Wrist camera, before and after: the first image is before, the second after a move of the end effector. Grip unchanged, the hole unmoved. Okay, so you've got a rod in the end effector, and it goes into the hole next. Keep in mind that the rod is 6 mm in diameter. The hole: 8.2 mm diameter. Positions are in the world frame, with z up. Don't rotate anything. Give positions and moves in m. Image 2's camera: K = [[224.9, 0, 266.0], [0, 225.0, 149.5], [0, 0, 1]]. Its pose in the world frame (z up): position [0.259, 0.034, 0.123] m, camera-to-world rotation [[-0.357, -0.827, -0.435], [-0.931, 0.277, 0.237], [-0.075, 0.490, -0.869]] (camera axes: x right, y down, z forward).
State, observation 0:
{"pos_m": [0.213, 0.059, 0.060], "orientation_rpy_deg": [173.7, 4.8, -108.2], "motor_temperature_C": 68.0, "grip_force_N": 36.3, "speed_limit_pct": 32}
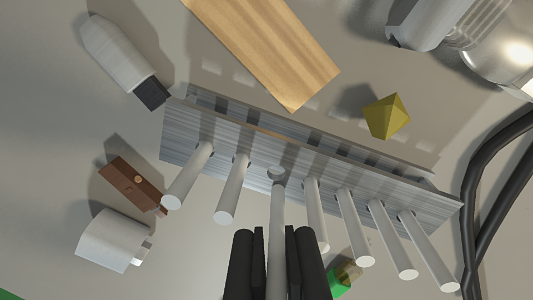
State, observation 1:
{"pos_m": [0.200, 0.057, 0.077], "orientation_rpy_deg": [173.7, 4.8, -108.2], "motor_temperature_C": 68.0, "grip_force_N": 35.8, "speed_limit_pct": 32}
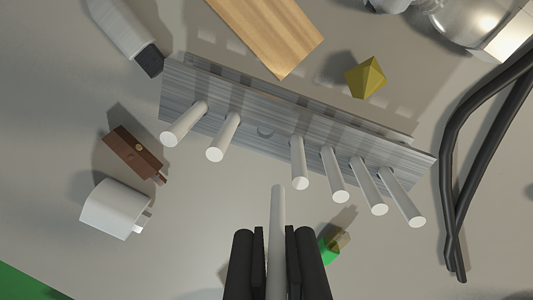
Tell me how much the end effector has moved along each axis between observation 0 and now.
[-0.013, -0.002, 0.017]
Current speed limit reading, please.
32%
